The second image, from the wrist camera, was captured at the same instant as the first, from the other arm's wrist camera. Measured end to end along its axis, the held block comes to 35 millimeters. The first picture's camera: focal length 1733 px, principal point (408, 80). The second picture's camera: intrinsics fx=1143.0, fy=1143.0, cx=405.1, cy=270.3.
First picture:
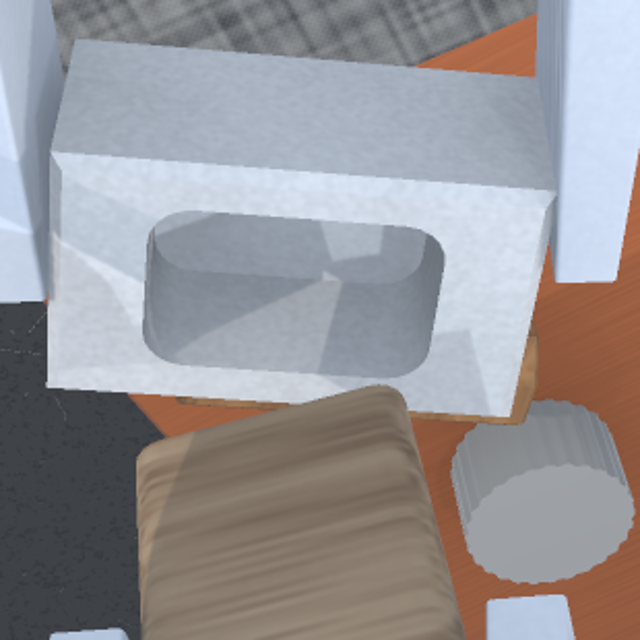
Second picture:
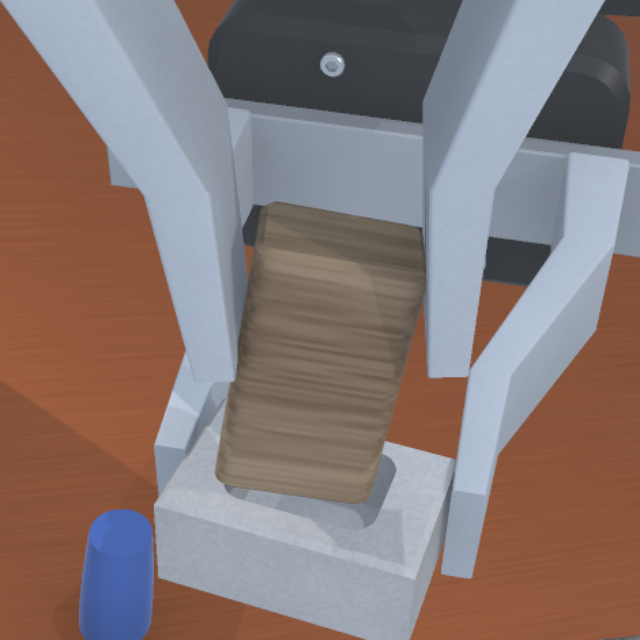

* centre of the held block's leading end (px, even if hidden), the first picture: (284, 474)
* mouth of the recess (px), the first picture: (292, 297)
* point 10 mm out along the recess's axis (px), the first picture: (289, 390)
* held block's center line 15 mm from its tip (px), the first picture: (305, 620)
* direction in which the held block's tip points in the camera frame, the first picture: [-0.16, -0.45, 0.88]
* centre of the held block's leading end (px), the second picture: (293, 465)
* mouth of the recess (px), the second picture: (311, 475)
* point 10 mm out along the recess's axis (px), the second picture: (313, 423)
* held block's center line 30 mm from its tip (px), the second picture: (337, 271)
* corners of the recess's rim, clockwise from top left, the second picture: (258, 420), (401, 458), (369, 535), (215, 492)
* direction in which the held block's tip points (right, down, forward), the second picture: [-0.22, 0.85, 0.48]
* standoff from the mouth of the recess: 10.0 mm
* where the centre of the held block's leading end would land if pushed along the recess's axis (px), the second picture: (292, 518)
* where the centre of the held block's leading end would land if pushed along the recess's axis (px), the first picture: (287, 379)
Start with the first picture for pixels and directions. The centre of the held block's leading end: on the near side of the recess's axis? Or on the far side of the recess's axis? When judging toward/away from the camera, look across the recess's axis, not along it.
far side
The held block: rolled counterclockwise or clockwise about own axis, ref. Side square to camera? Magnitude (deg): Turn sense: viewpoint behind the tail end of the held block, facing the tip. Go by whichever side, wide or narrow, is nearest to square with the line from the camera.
counterclockwise, 7 deg
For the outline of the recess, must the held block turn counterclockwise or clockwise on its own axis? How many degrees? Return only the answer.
clockwise, 18 deg
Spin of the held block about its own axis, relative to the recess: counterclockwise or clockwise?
counterclockwise
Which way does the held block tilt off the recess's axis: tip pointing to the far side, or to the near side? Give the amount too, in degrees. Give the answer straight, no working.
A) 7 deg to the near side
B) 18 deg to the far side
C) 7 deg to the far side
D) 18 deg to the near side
C
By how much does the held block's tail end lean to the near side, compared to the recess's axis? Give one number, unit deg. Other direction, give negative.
7
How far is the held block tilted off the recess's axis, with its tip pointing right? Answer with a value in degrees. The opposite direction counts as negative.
-7
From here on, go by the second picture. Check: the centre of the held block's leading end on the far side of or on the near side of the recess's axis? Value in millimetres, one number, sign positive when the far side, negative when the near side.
-8.2
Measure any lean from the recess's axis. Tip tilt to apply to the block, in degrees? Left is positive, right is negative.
-8°
